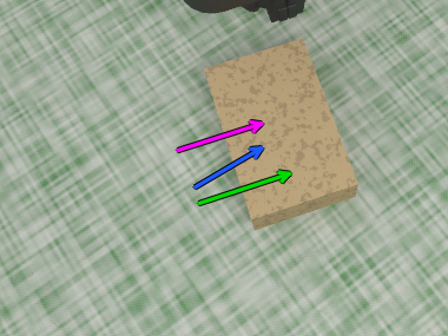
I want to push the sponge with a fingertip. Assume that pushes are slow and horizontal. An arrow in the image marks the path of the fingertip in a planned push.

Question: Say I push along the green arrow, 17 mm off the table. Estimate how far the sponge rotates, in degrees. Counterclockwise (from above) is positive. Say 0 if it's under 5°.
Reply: 31
